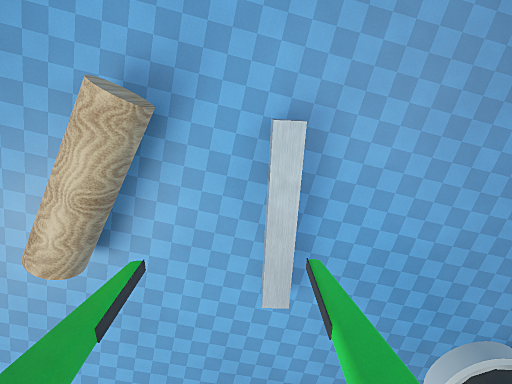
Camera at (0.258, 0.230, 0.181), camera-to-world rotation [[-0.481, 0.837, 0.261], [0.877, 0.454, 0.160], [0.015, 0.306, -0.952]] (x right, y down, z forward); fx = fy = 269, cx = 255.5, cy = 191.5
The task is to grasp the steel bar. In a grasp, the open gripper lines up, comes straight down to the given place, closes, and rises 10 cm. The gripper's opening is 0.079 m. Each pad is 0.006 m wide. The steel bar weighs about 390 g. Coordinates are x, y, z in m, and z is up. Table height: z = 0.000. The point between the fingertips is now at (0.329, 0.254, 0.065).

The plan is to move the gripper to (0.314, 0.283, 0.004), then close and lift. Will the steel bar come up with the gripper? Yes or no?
Yes

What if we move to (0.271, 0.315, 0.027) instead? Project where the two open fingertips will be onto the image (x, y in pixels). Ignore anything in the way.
(300, 196) and (429, 195)

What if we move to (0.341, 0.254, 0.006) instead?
(170, 231) and (281, 230)

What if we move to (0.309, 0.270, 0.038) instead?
(201, 223) and (338, 222)

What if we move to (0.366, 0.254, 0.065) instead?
(119, 318) and (269, 316)
